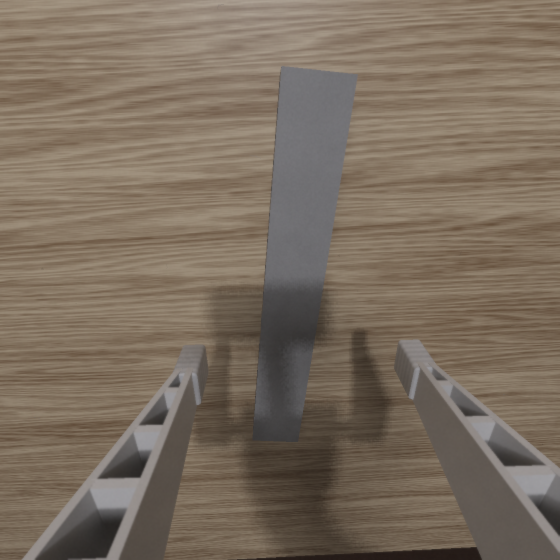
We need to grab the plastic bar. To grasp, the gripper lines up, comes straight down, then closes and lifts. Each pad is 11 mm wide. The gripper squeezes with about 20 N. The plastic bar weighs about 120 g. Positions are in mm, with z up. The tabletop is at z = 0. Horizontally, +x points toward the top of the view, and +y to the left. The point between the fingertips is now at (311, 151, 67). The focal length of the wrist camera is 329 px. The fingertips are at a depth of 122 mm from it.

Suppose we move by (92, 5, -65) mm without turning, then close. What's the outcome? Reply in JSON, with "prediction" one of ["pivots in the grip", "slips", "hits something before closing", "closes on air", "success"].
{"prediction": "success"}
